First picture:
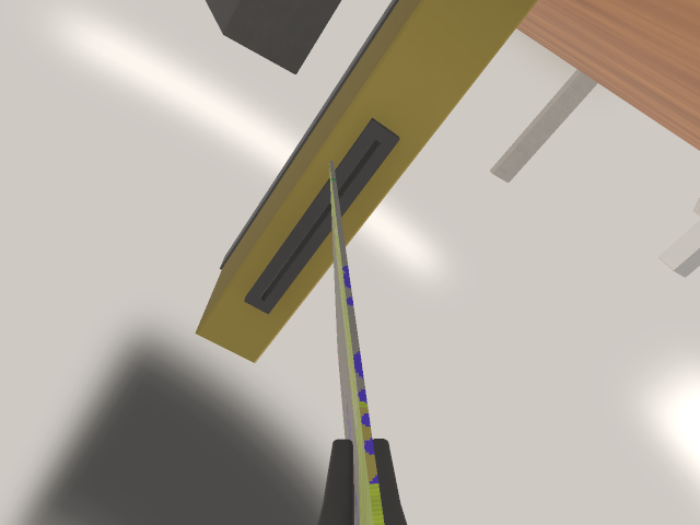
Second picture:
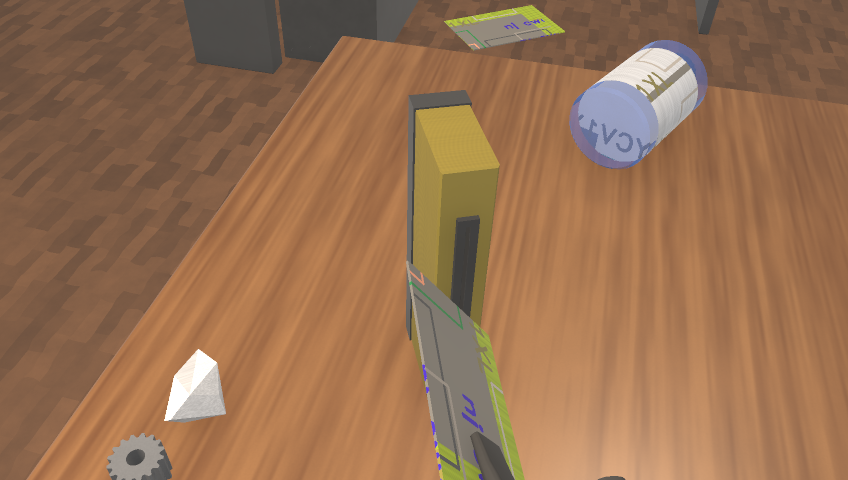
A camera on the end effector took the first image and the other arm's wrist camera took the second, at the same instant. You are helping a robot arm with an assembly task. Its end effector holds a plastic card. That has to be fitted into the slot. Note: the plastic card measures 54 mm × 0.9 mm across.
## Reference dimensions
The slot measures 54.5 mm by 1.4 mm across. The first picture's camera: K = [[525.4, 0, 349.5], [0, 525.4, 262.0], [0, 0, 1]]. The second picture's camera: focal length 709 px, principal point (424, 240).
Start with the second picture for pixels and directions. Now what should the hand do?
Tilt the plastic card's tail end 5° right, pivoting on its leading end. Roll it 36° clockwise, as seen from its tail end. Shift the plastic card 6.9 mm right and 3.8 mm farther from the camera. Then guide it straight in.

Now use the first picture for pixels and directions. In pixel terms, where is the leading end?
(335, 265)

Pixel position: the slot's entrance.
(315, 227)

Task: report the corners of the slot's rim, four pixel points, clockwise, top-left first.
(373, 143), (377, 146), (266, 298), (261, 296)

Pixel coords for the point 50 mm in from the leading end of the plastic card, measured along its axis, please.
(352, 426)

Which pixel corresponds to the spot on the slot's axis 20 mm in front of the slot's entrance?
(309, 267)

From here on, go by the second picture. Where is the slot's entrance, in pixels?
(463, 282)

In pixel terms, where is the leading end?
(449, 300)

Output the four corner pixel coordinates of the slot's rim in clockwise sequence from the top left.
(466, 229), (470, 229), (461, 328), (457, 328)

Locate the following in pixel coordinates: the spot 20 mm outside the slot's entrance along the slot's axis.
(478, 322)

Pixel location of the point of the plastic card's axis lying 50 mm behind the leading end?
(475, 421)

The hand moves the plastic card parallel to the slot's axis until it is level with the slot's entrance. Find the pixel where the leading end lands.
(443, 282)

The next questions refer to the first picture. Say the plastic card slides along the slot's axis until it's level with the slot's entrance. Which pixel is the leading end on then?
(336, 247)

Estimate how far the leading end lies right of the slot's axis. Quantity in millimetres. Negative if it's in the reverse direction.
6.0

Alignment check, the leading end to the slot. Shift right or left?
Left
